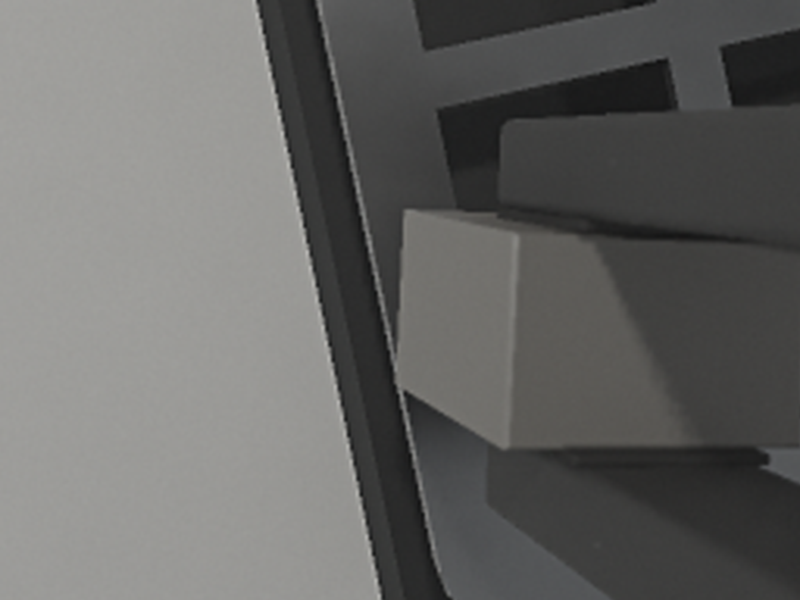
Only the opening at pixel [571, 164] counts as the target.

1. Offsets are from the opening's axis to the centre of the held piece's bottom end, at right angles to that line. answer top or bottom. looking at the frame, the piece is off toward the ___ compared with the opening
bottom
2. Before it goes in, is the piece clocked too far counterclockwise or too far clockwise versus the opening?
clockwise
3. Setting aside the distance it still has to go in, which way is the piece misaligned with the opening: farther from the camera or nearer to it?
Nearer
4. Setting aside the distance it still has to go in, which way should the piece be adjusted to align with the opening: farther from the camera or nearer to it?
Farther
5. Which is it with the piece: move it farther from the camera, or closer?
Move it farther from the camera, 5.6 mm.
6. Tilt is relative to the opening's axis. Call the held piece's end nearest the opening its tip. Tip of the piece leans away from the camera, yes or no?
No
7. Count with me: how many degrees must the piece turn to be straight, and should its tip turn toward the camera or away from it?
2 degrees, away from the camera.
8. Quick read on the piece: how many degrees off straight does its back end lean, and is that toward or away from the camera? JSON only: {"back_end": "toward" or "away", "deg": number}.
{"back_end": "away", "deg": 2}
